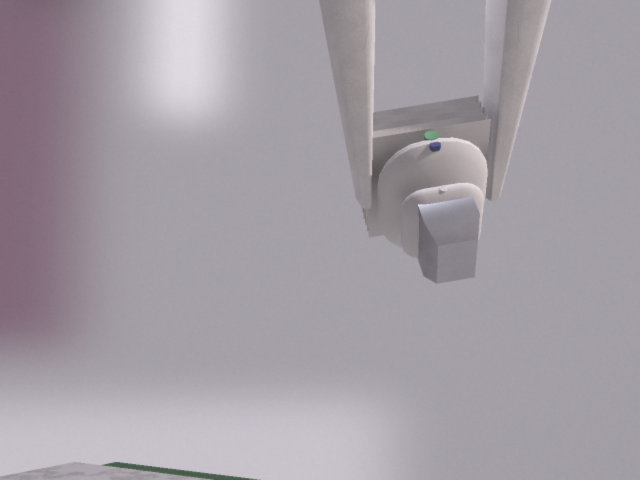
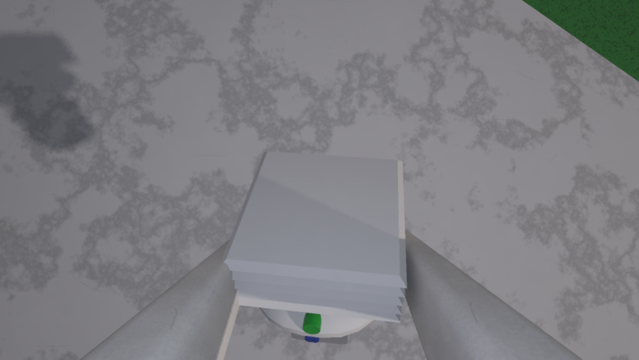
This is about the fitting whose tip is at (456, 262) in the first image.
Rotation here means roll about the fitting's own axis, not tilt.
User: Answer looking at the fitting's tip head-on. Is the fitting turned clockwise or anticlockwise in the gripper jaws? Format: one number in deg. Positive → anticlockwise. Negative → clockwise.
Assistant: 8.1
